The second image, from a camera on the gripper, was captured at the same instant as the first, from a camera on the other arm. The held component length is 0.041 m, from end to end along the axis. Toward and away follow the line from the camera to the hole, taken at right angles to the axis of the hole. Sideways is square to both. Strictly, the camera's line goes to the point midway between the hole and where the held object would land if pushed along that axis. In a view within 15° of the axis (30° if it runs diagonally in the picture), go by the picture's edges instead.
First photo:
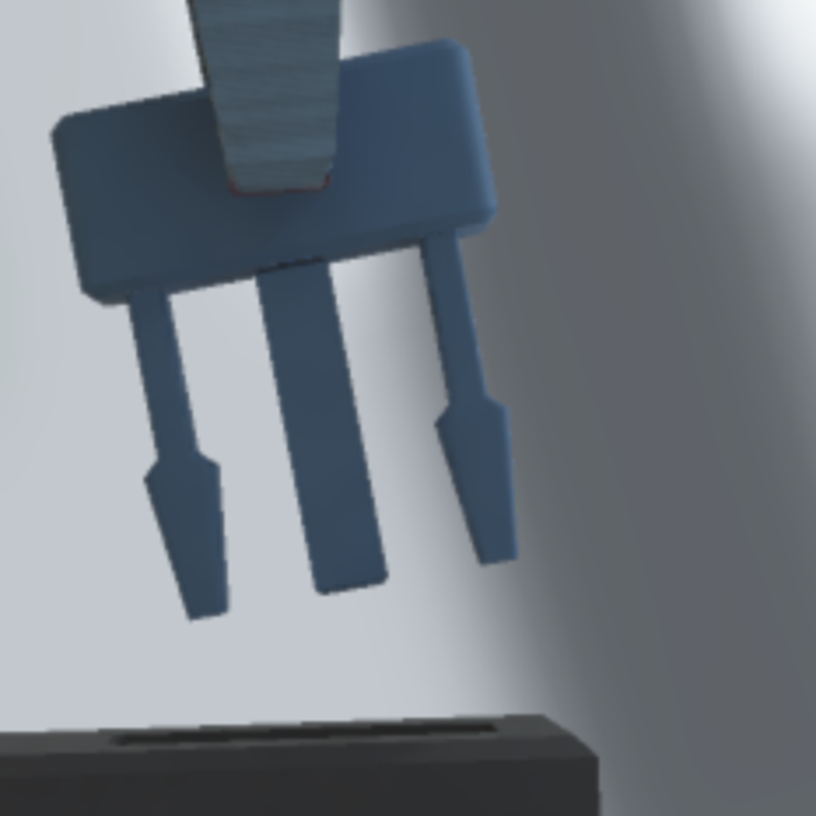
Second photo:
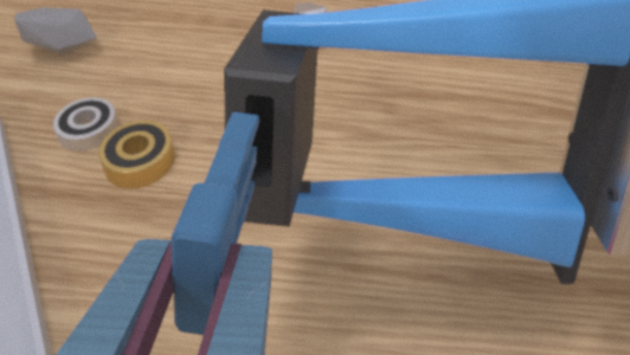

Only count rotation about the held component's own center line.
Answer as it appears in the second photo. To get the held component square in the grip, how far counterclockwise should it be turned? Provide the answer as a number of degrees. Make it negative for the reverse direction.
4
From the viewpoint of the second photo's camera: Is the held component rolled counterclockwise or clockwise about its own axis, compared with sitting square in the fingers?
Clockwise
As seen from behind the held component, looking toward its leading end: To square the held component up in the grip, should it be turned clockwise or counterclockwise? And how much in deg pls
Counterclockwise, 4 degrees
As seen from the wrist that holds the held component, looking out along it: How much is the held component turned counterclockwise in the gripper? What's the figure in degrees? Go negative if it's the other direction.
-4
